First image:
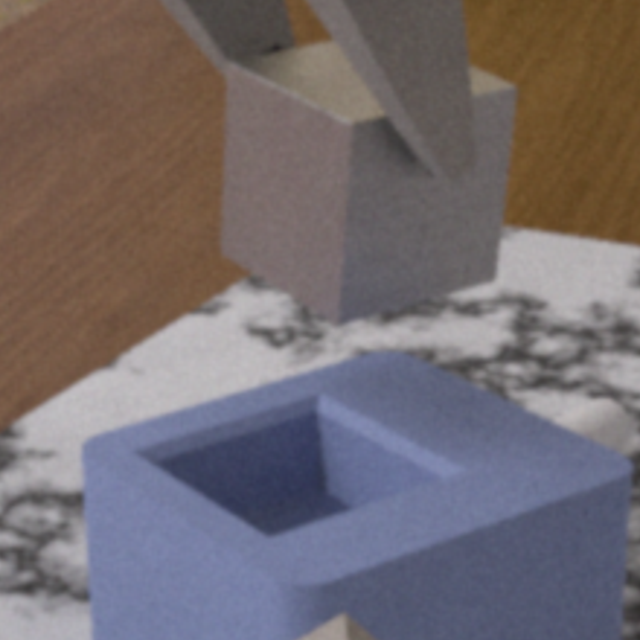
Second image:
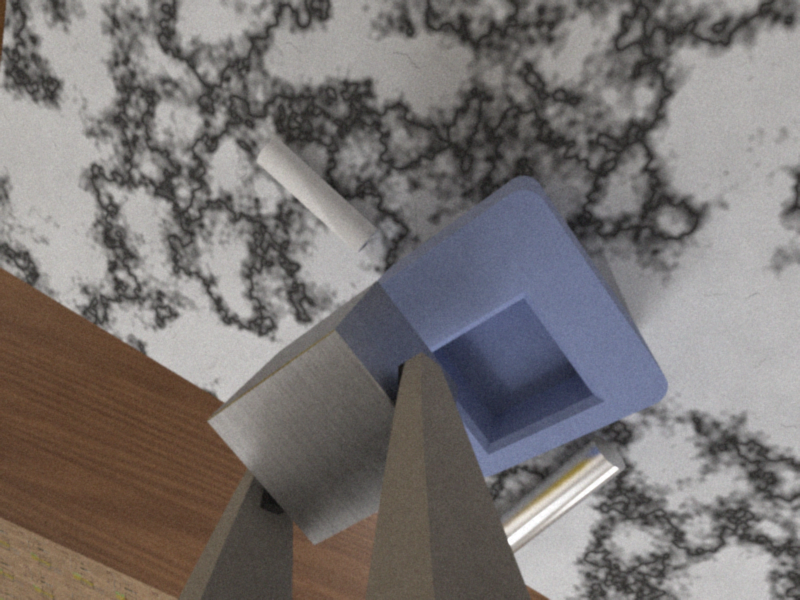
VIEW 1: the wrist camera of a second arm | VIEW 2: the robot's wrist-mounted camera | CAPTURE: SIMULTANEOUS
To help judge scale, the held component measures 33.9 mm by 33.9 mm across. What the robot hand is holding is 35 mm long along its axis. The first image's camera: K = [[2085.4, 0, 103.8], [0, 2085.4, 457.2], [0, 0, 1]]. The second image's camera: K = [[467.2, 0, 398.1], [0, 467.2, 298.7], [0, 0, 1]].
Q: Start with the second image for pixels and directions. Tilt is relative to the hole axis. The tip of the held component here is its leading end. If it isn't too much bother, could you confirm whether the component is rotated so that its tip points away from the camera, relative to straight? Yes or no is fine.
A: Yes

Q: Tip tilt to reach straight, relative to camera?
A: 4.6° toward the camera.

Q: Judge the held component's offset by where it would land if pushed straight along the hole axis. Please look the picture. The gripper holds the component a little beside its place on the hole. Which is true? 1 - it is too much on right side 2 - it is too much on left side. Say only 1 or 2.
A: 2

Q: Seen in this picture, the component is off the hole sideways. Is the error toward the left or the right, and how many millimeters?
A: Toward the left, 36.6 mm

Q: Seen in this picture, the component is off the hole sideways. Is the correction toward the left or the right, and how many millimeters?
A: Toward the right, 36.6 mm

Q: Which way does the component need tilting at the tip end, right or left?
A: Right

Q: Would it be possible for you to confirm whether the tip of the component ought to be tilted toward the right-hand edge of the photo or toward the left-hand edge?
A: It ought to be tilted toward the right-hand edge.
